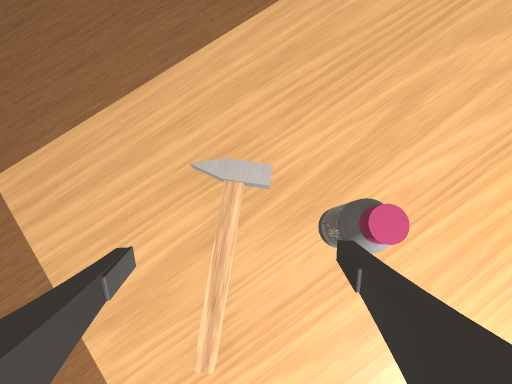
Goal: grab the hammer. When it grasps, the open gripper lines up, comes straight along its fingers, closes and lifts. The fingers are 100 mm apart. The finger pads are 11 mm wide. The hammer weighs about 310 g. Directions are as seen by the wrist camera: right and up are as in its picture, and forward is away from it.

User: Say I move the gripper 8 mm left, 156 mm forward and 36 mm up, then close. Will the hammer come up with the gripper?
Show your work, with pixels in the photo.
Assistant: Open fingertips: [193, 187] and [285, 185]
Their height above the table: 8 mm
Way in: clear.
The fingers overlap it by 14 mm from their tips.
Width at the pads: 50 mm
Once gripped, the pads press on it about 10° from head-on.
Weight: about 310 g
Center of mass: [236, 184]
The pads can hold that.
Answer: Yes.
